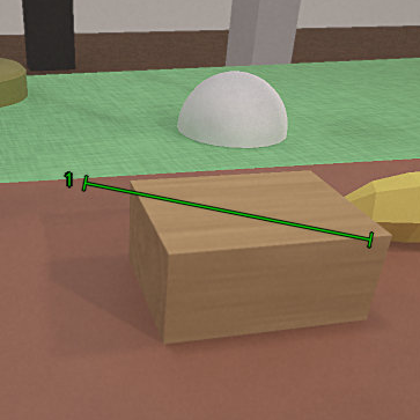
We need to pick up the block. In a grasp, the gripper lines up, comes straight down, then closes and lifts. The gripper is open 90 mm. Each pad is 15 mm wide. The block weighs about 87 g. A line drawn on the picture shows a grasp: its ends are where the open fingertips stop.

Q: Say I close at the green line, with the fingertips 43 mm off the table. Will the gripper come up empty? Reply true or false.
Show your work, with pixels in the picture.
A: Open fingertips: (85, 183) and (370, 239)
Way in: clear.
Between the pads: nothing. They close 10 mm short of it.
Answer: true
